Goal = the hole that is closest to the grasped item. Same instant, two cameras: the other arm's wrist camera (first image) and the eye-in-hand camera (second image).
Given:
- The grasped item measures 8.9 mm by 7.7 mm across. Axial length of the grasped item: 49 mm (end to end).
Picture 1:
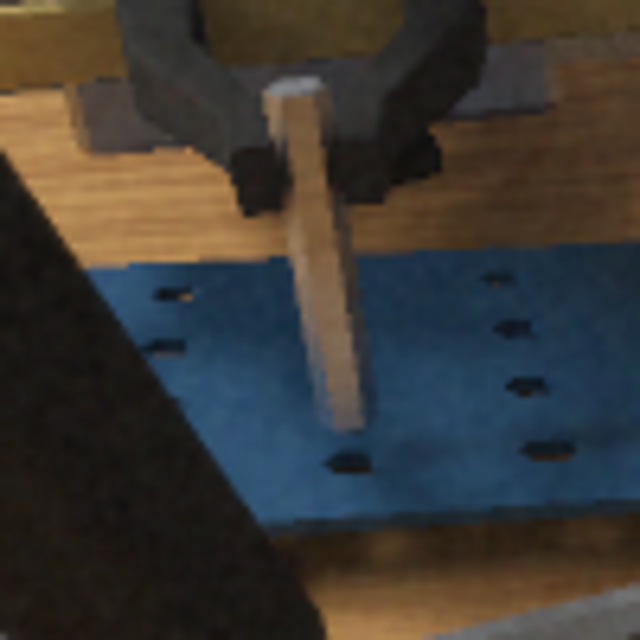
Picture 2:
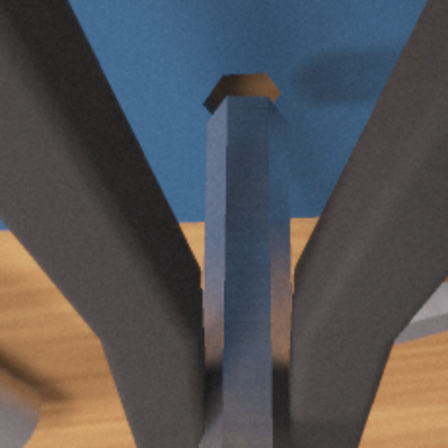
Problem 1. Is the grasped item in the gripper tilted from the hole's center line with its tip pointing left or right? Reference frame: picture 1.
right

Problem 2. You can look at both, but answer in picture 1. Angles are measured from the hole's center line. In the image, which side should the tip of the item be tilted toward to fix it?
Left

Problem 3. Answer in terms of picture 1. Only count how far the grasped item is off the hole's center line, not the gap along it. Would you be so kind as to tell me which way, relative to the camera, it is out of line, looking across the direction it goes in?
Away from the camera

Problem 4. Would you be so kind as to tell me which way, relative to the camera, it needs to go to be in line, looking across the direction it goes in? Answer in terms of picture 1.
Toward the camera

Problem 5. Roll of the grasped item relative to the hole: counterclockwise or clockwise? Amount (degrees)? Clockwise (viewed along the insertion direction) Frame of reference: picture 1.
0.0°

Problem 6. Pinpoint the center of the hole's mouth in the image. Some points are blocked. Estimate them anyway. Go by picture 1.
[353, 462]

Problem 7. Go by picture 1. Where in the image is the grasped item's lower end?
[349, 423]

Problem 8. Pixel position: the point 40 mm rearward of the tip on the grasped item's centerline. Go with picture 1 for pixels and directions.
[306, 152]

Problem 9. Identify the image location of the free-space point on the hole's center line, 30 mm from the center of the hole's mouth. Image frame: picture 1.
[333, 263]

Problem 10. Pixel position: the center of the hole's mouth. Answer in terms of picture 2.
[244, 102]

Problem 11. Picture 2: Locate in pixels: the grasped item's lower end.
[247, 118]

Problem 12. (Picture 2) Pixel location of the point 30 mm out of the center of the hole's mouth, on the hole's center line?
[261, 306]

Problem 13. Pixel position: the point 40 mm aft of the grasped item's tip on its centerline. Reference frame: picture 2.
[247, 424]

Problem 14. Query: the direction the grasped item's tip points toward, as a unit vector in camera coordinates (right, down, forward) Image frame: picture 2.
[0.00, -0.83, 0.56]

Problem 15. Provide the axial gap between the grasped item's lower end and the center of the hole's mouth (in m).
0.005 m

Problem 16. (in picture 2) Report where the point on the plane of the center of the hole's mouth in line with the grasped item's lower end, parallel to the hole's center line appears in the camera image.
[245, 86]

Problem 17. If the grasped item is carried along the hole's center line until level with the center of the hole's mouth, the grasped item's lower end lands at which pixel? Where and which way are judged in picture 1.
[353, 456]

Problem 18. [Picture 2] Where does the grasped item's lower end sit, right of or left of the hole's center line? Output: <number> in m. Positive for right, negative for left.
0.000
